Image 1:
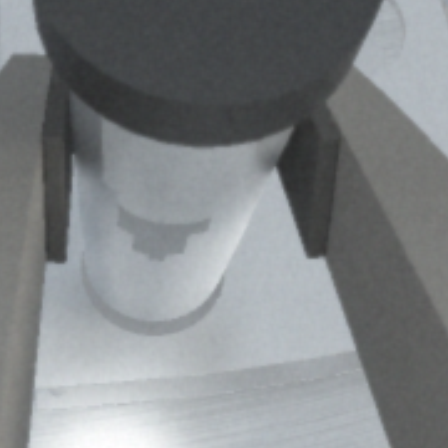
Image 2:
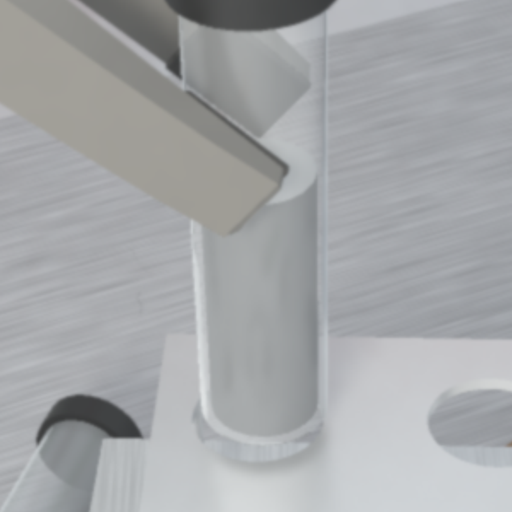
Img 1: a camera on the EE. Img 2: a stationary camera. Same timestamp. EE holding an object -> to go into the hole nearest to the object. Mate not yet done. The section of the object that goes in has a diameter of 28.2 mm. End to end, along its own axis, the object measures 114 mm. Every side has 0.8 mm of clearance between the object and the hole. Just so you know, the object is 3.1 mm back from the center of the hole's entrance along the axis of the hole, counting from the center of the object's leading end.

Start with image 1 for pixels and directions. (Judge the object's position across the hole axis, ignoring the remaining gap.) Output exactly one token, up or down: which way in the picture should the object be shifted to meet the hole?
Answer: down

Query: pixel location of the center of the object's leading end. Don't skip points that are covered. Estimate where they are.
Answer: (154, 255)

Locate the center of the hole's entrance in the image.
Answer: (153, 266)

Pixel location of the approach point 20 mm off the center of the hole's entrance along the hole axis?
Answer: (158, 241)

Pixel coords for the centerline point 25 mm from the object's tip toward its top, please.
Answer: (160, 221)

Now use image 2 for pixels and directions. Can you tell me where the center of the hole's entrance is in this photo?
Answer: (258, 416)

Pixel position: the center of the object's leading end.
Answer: (264, 407)

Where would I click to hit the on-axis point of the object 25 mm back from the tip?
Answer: (262, 319)

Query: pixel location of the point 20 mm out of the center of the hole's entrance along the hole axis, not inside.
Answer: (255, 347)

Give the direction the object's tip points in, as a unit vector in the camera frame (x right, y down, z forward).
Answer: [0.04, 0.75, 0.66]

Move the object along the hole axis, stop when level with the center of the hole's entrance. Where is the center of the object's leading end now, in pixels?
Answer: (265, 417)

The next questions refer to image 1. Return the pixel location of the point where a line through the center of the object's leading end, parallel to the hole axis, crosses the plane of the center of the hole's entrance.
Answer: (153, 259)
